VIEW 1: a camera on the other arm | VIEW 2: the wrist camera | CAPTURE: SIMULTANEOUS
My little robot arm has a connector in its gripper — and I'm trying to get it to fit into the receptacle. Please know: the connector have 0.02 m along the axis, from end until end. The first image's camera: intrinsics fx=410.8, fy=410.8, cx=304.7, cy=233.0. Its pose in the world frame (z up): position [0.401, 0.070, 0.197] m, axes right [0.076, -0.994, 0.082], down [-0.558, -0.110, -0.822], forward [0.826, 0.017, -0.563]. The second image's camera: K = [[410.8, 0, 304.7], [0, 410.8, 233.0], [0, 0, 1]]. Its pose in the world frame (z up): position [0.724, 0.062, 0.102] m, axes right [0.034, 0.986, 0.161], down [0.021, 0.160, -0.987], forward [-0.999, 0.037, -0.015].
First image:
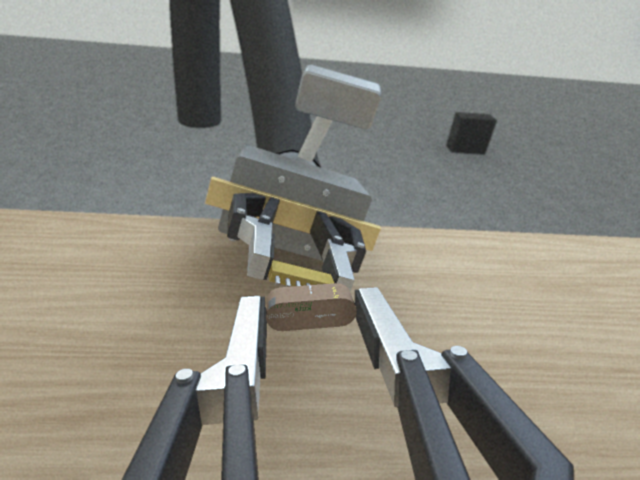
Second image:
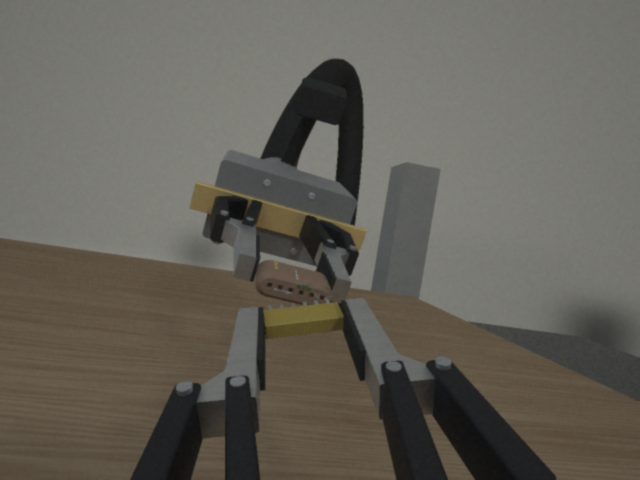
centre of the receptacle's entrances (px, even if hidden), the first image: (307,295)
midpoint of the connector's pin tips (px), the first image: (304,290)
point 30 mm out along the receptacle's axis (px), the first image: (302,268)
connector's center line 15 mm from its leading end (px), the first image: (300,276)
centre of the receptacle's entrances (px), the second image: (296,291)
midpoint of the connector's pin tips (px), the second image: (298,304)
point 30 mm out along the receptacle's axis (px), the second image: (303,325)
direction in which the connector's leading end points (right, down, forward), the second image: [-0.15, -0.32, 0.94]
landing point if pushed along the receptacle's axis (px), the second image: (296,295)
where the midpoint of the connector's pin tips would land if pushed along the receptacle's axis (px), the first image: (305,299)
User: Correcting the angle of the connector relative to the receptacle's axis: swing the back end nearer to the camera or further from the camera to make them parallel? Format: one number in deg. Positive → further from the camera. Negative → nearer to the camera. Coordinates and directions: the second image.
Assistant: -1
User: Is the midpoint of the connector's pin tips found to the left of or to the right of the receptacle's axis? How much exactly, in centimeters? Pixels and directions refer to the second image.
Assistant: 0.00 cm
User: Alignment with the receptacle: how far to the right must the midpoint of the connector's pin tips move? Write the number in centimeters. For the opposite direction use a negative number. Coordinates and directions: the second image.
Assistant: 0.00
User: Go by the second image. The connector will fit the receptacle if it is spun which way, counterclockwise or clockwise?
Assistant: clockwise
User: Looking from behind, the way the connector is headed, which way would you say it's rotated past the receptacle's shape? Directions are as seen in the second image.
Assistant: Counterclockwise.
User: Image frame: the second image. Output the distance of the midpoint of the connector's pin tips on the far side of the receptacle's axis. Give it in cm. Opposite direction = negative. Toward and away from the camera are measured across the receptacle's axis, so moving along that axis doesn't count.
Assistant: 0.19
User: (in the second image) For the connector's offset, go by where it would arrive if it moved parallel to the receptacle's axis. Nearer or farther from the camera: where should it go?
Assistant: nearer
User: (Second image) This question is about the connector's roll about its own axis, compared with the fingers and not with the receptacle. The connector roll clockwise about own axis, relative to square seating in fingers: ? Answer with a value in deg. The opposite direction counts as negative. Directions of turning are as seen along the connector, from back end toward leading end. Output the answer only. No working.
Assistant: 0
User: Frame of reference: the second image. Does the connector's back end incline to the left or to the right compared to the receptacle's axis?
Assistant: right
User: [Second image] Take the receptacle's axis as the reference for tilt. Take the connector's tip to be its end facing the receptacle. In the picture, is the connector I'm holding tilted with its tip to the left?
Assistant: Yes
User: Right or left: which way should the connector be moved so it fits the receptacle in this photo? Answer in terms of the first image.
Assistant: right
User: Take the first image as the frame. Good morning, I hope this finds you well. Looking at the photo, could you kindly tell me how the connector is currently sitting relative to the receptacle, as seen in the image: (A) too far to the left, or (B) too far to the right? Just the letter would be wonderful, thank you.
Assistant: A
